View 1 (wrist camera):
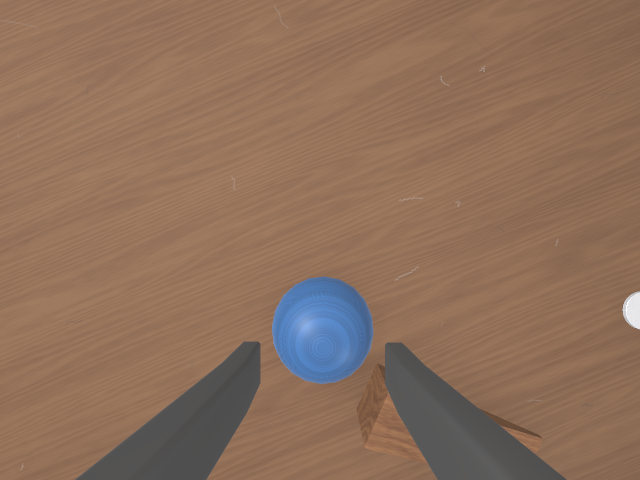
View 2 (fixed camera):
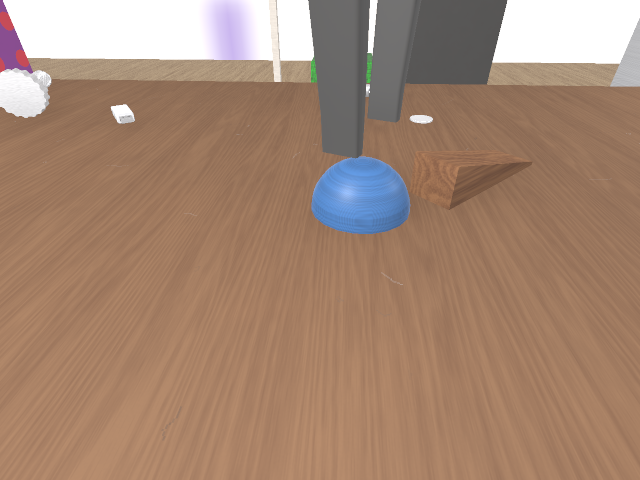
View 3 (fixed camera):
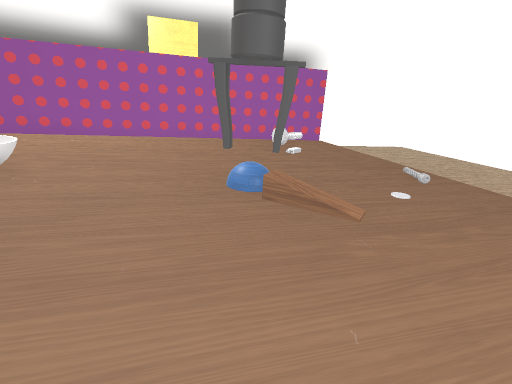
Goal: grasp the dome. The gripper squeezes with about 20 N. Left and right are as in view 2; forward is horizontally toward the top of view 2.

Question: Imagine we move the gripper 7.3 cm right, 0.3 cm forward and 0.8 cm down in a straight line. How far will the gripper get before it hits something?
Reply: All the way
